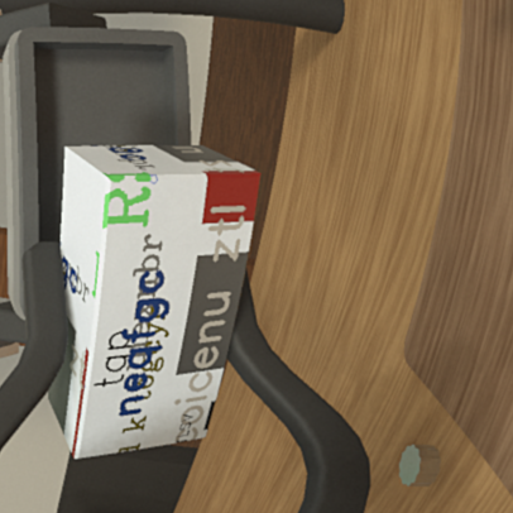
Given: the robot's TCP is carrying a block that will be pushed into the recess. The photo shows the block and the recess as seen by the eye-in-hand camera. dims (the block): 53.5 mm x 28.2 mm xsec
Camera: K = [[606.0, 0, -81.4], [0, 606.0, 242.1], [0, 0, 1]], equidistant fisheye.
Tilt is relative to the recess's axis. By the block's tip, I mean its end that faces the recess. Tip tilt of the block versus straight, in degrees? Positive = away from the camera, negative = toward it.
-12°
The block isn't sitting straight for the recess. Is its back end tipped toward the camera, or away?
Away
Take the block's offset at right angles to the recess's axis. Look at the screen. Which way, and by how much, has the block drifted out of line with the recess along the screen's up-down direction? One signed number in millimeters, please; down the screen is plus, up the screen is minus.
+19.0 mm
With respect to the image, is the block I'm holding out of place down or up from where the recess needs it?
down
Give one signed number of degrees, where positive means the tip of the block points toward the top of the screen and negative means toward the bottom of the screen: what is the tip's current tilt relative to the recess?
12
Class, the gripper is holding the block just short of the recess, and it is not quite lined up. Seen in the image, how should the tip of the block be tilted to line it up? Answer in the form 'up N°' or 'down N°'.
down 12°
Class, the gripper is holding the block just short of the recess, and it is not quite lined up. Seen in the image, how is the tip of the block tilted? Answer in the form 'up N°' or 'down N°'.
up 12°
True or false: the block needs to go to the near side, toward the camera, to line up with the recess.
True
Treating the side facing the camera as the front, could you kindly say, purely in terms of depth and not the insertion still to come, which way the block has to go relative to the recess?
Toward the front
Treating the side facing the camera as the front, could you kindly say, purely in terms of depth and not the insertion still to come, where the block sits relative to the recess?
Behind it
